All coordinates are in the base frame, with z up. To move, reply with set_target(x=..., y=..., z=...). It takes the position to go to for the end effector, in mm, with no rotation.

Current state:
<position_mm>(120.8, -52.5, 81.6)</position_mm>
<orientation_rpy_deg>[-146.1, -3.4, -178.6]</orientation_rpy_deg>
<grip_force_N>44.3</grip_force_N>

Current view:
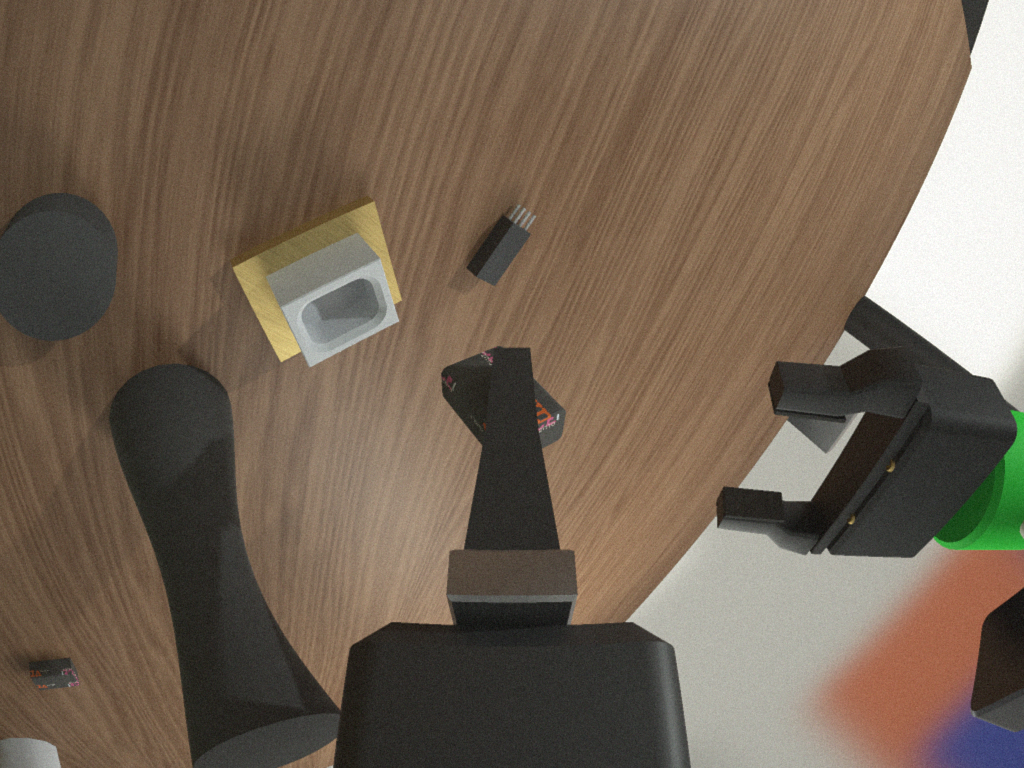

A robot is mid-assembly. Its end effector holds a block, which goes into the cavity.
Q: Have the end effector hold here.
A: set_target(x=120.8, y=-52.5, z=81.6)
